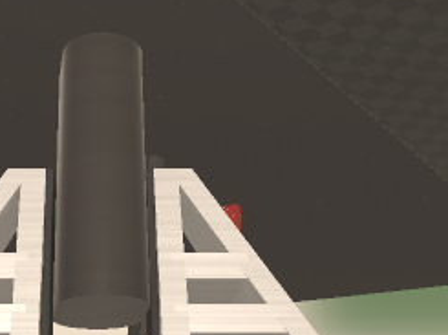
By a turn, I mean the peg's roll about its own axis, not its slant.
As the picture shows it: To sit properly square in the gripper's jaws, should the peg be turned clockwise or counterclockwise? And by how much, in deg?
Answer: counterclockwise, 6°

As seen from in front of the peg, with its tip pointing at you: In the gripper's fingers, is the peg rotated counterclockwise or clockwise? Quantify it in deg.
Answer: counterclockwise, 6°

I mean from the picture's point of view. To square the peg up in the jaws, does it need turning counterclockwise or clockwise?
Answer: counterclockwise
